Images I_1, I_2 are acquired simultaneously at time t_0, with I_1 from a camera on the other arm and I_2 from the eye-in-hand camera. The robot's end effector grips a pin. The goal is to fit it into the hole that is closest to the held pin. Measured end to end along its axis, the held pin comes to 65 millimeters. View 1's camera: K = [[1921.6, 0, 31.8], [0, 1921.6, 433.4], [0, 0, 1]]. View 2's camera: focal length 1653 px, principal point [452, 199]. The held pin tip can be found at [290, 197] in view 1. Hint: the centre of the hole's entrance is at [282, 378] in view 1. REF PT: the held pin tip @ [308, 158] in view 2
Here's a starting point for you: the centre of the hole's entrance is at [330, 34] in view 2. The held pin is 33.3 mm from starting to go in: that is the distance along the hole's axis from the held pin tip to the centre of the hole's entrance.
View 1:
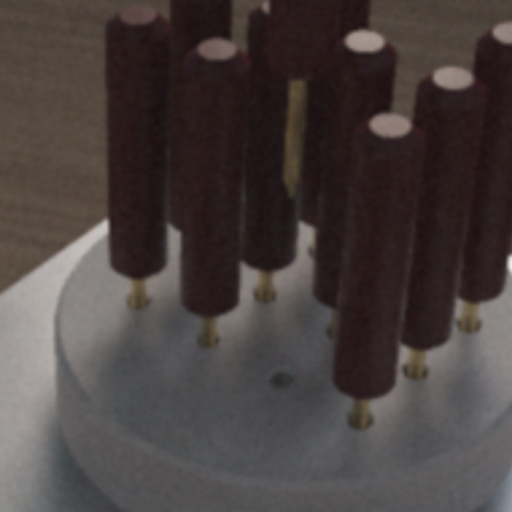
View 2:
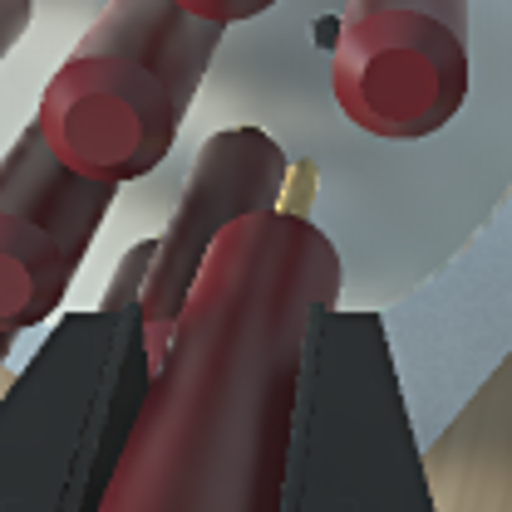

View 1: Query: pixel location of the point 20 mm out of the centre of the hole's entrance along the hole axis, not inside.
[288, 272]
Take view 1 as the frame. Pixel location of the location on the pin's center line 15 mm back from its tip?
[297, 103]
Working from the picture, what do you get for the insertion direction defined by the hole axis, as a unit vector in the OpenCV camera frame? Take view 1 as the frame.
[0.04, 0.73, 0.69]
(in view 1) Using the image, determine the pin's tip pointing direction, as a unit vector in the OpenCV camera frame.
[0.03, 0.75, 0.67]
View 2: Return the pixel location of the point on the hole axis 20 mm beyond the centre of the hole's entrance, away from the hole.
[314, 99]
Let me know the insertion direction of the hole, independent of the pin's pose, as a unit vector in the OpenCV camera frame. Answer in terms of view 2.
[0.00, -0.37, 0.93]
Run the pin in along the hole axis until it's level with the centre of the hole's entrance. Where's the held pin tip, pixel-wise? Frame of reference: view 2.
[336, 38]
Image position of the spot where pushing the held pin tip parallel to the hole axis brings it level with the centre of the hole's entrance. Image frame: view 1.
[279, 380]
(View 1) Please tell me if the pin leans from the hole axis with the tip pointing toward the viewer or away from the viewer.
toward
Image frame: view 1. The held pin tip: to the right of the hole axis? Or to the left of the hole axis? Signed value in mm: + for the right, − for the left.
-0.4
